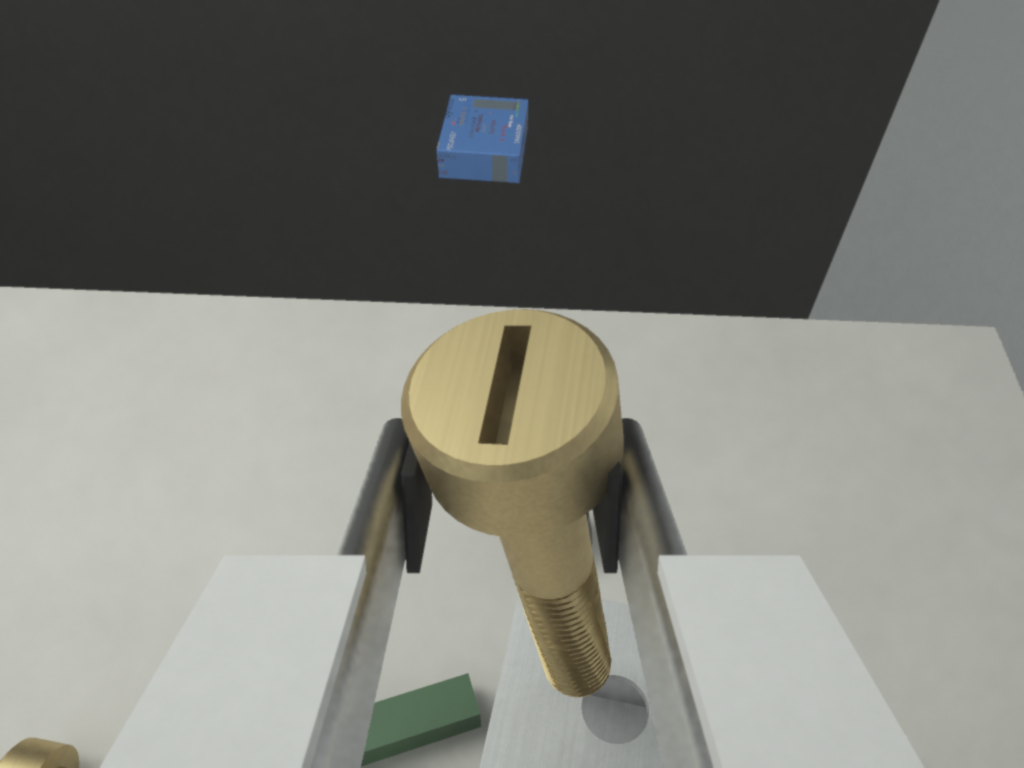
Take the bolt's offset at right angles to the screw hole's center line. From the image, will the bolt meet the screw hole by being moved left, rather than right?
No
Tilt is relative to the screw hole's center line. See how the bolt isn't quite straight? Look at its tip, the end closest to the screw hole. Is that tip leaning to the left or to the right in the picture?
Right
